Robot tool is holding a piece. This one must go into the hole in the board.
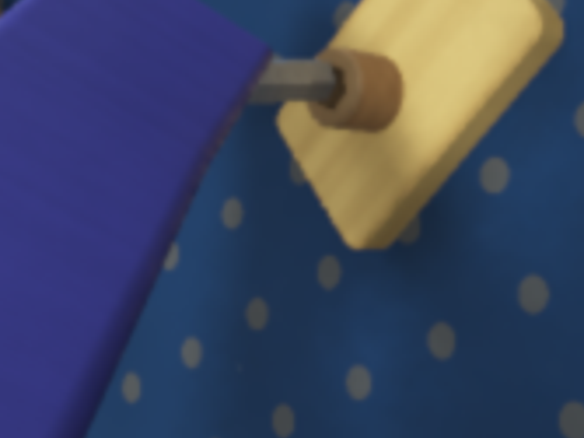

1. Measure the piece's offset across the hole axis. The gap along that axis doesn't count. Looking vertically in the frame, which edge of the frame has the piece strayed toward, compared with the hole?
The top edge
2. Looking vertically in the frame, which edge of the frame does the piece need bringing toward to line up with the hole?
The bottom edge
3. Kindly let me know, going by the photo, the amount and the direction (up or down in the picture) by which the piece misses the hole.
Up, 0.6 mm
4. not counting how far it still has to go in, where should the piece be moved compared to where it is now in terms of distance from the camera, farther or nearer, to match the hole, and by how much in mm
nearer, 1.0 mm
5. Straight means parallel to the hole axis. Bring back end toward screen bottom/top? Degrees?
Toward screen top, 8°
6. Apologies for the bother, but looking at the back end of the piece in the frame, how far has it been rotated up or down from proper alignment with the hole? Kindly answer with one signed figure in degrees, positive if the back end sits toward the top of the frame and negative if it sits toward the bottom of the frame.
-8°
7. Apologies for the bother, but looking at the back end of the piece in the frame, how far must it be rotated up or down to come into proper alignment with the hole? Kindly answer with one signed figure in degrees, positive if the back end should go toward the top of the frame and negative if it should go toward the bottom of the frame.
+8°
